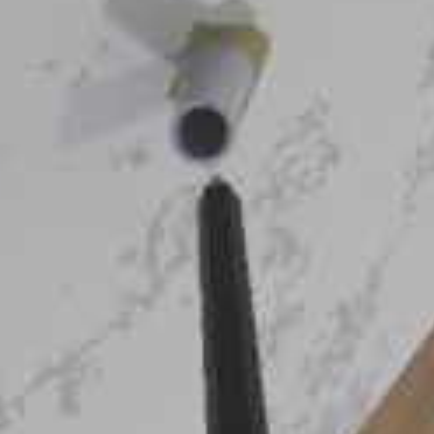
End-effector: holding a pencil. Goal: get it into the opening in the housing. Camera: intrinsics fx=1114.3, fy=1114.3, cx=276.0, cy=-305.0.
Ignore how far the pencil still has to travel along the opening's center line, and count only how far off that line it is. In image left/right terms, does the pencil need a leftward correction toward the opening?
Yes
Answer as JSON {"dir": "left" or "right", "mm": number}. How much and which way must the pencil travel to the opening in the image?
{"dir": "left", "mm": 5.0}
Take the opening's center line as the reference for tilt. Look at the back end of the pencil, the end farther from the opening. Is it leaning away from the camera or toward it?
Away
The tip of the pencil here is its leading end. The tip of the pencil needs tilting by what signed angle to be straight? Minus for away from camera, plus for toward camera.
-2°
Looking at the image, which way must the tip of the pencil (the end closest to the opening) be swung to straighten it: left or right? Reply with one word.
right
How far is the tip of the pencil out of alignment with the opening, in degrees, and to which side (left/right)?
8 degrees, left
